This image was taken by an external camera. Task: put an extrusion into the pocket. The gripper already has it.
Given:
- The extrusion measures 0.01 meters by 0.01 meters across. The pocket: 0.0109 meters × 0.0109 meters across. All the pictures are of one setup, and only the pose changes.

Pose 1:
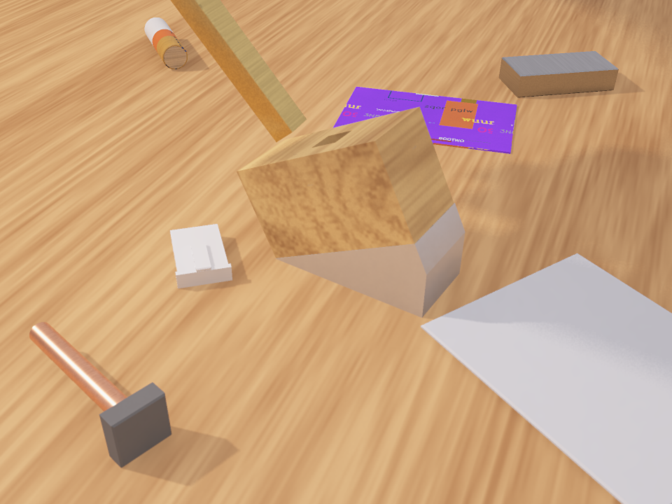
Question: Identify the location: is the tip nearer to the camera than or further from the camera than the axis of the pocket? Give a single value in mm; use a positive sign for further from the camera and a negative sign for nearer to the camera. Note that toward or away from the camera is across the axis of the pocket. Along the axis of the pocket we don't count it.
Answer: 11.3

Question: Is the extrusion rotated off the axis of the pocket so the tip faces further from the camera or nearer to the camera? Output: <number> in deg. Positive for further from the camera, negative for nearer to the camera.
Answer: -4

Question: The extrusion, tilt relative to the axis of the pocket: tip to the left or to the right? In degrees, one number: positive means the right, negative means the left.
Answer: 14

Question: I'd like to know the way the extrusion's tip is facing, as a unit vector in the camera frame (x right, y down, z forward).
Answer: [0.59, 0.77, 0.25]

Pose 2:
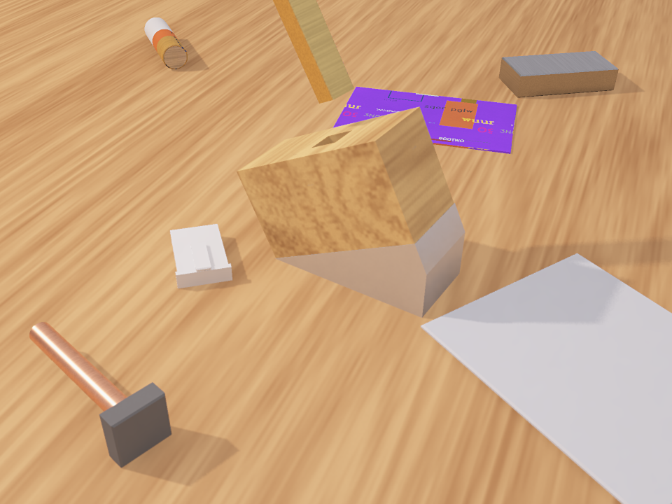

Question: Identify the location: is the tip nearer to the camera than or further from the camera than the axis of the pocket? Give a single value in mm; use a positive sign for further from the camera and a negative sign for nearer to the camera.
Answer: 8.5

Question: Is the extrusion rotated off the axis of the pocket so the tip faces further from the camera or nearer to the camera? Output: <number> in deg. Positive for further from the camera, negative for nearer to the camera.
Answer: -2

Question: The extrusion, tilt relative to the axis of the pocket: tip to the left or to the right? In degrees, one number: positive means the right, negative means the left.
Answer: 2

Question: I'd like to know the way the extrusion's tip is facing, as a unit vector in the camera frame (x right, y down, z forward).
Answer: [0.41, 0.86, 0.29]

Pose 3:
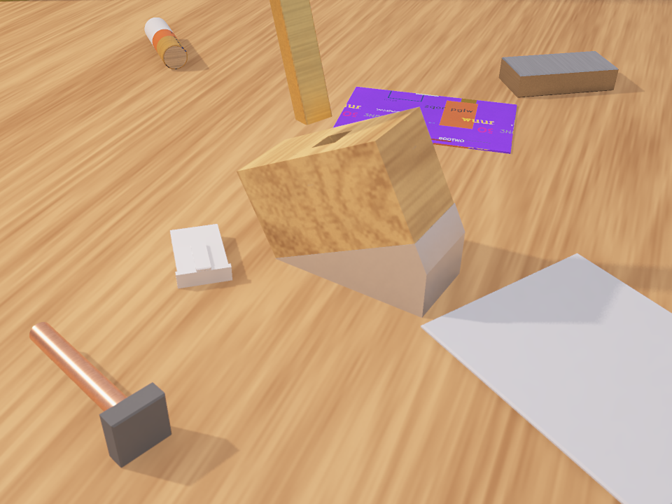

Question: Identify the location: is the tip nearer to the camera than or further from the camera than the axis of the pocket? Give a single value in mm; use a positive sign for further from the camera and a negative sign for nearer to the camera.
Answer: 3.2

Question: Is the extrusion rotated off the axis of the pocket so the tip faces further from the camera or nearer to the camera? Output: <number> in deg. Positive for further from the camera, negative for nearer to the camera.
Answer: 9

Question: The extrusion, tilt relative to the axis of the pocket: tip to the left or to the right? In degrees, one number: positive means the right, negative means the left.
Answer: -10

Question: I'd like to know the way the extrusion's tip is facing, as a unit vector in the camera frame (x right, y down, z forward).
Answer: [0.19, 0.86, 0.47]

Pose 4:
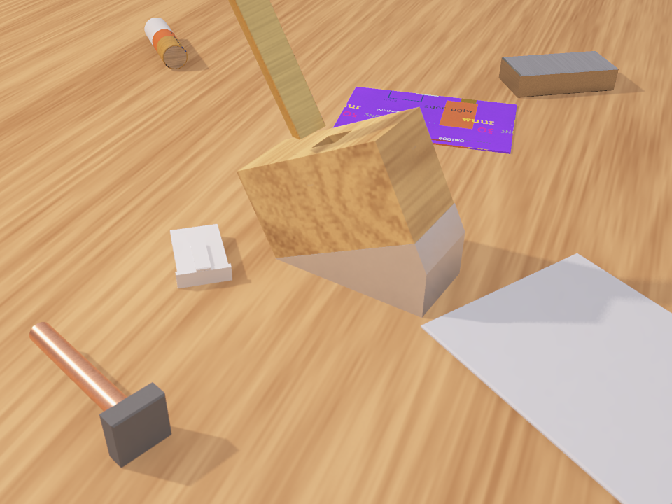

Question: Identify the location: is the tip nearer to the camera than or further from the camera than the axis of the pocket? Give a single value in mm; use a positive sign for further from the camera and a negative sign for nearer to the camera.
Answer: -6.6

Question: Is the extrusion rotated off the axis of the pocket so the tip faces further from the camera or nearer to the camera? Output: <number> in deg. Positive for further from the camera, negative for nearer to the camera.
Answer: 3

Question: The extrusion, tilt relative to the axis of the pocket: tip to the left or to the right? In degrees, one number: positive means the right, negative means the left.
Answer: 2

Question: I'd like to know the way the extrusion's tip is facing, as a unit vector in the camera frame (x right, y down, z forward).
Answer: [0.40, 0.83, 0.38]

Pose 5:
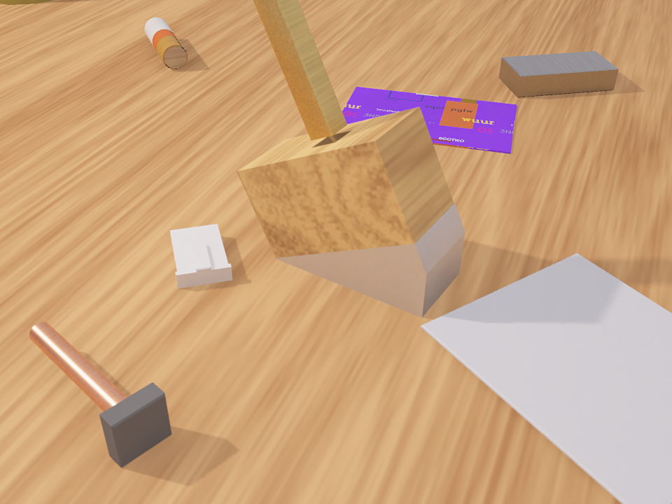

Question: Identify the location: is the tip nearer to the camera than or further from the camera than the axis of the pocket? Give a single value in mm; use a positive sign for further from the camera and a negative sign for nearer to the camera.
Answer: 0.0

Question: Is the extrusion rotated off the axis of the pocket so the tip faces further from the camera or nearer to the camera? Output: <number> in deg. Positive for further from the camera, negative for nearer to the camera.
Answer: 0

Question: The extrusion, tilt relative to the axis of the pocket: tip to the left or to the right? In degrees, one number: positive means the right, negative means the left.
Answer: 0

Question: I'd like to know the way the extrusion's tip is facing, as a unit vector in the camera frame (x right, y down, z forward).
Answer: [0.37, 0.87, 0.33]

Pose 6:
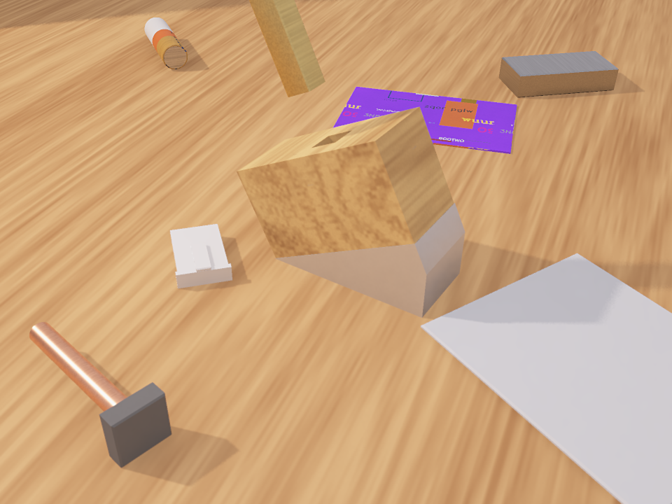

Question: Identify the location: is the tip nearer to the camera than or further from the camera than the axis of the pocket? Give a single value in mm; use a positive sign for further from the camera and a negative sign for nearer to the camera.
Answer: -1.5

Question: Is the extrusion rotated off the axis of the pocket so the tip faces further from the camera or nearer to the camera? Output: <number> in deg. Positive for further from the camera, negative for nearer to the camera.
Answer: 1

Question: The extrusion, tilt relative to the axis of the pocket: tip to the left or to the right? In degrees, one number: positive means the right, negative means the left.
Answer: -1

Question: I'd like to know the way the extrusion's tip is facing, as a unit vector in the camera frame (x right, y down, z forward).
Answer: [0.36, 0.87, 0.34]

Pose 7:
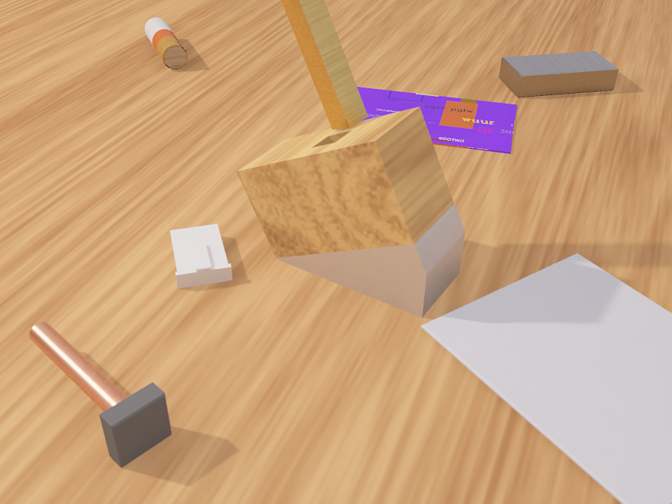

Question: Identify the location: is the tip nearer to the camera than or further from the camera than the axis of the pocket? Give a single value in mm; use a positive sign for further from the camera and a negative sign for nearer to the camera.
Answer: 10.3

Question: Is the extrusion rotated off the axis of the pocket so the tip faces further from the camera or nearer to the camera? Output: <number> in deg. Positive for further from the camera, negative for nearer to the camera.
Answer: 2

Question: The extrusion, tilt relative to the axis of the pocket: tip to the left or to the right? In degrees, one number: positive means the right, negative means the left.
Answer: 0

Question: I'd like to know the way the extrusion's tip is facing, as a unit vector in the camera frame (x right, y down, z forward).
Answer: [0.37, 0.86, 0.36]

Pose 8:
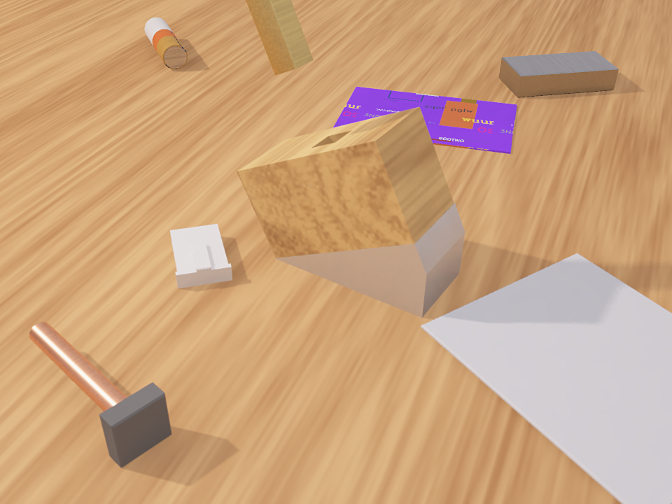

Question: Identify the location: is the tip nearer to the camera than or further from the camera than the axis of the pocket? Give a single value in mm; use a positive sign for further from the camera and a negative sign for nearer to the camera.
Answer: -3.0

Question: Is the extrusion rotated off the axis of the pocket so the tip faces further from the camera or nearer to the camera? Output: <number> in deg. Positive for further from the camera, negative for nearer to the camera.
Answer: -1

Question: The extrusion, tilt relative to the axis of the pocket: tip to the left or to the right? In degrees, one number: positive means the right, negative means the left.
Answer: -1

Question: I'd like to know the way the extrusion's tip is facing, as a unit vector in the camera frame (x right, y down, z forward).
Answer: [0.35, 0.88, 0.32]
